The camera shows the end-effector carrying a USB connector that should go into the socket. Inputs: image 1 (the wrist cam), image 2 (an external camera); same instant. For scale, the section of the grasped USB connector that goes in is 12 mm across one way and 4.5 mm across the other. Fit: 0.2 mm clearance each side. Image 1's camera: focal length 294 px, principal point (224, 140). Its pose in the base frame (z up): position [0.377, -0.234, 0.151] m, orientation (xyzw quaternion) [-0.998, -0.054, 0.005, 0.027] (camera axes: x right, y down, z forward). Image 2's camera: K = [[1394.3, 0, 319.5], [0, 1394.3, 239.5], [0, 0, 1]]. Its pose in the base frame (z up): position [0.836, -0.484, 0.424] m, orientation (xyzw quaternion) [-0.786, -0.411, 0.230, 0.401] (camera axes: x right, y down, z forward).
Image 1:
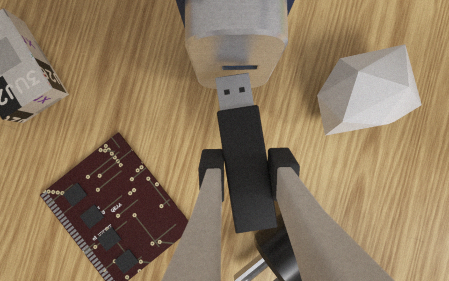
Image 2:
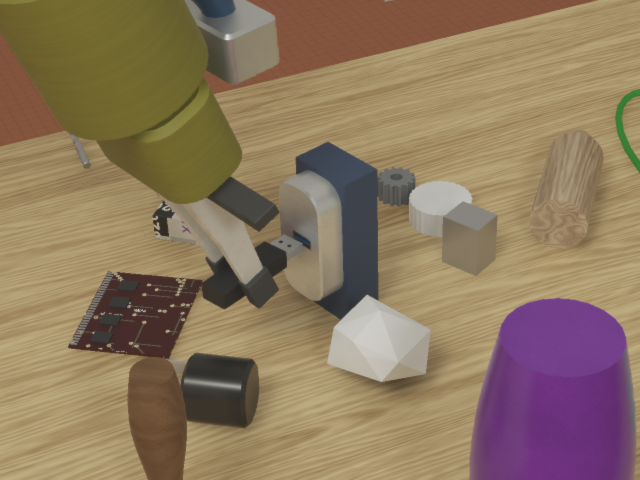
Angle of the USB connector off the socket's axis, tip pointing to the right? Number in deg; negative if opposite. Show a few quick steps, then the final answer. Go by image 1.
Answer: Tip at (231, 76)
50 mm back along its center line: (254, 217)
If it were straight, that would be at (234, 218)
The difference has a component of 19.5 px to the right
At about 2.88 px/mm, that's 19.5 / 2.88 = 6.8 mm
Its tail end leans asin(6.8 / 50) = 8° that way, so its tip points to the left
So: -8
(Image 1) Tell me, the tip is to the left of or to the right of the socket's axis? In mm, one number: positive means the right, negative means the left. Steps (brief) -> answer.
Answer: Tip at (231, 76), socket at (239, 67)
Gap along the axis ≈ 2.9 mm
Pushed straight in, it lands at (231, 68)
Its miss has a component of 8.1 px to the left
Scale that way ≈ 2.82 px/mm
Offset = 8.1 / 2.82 = 2.9 mm
So: -2.9
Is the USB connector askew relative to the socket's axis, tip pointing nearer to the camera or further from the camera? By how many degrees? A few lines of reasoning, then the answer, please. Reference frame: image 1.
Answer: If it were straight, the USB connector would be seen about 75° from end-on
It's seen about 75° from end-on
Its tail end leans 75 - 75 = 0°
So: 0°
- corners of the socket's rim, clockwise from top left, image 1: (222, 65), (257, 65), (256, 69), (222, 69)
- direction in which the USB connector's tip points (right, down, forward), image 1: [-0.15, -0.99, 0.05]
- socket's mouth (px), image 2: (301, 240)
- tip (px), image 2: (293, 242)
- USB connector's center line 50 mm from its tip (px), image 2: (218, 292)
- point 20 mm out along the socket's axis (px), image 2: (268, 257)
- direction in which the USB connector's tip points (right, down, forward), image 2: [0.66, -0.45, 0.60]
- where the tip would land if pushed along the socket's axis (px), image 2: (298, 239)
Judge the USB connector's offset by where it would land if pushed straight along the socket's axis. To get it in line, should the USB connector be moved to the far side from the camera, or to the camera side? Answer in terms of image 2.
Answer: To the camera side, 3.0 mm.
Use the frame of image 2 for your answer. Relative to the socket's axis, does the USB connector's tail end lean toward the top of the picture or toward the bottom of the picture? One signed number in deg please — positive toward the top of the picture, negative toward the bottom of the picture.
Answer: -5
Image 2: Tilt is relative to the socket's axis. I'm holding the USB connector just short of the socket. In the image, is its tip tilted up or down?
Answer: Up
